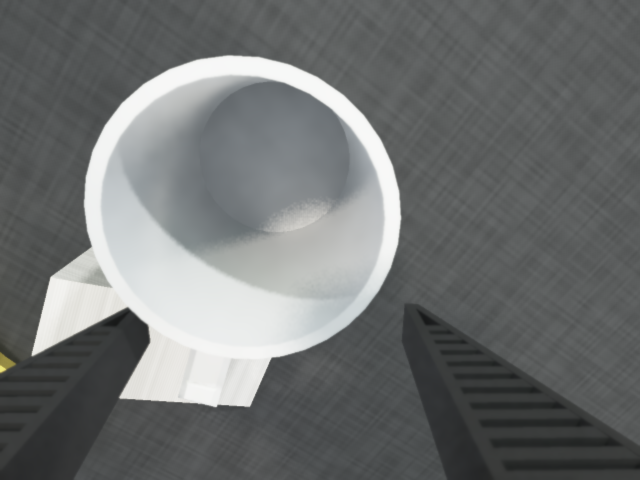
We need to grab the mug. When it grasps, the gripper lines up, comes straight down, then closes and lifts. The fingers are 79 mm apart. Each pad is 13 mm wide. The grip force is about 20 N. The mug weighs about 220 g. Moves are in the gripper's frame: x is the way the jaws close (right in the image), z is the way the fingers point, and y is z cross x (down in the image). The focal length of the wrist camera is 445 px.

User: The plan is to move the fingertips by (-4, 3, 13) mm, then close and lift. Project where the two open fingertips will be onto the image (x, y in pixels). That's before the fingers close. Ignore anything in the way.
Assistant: (152, 312) and (384, 312)

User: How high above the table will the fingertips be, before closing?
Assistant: 64 mm

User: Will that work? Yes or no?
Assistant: Yes
